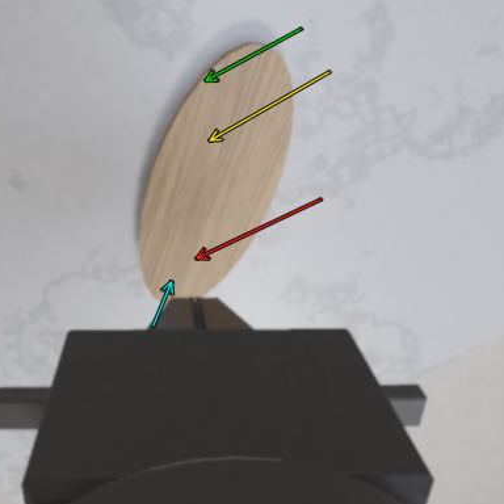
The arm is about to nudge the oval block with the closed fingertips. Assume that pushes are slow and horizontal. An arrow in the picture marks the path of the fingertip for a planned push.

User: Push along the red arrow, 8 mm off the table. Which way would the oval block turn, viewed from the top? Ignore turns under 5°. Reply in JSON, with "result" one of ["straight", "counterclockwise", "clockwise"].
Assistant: {"result": "clockwise"}
